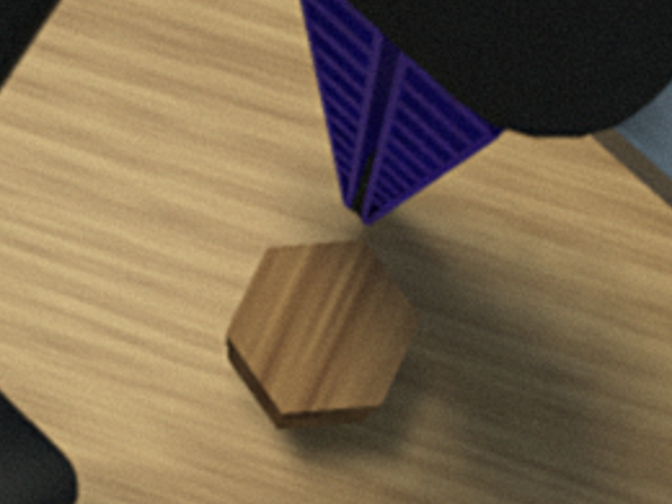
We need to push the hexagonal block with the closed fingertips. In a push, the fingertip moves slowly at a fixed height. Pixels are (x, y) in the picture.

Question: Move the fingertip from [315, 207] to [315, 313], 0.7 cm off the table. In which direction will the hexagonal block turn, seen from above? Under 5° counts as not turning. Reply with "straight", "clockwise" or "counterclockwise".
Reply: straight

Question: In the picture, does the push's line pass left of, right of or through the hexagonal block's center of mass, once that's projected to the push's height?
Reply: Through it
